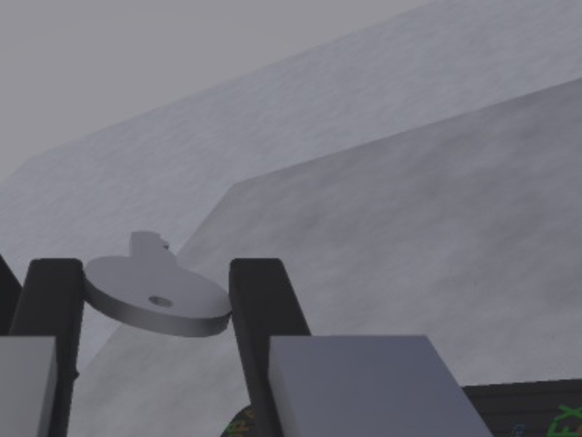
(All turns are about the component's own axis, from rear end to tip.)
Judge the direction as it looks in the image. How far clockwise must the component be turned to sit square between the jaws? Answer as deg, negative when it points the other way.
-13

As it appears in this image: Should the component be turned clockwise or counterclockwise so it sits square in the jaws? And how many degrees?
Counterclockwise, 13°

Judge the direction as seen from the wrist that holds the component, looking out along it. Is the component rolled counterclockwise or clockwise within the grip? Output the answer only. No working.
Clockwise

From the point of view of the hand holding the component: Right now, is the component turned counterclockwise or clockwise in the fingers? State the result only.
Clockwise
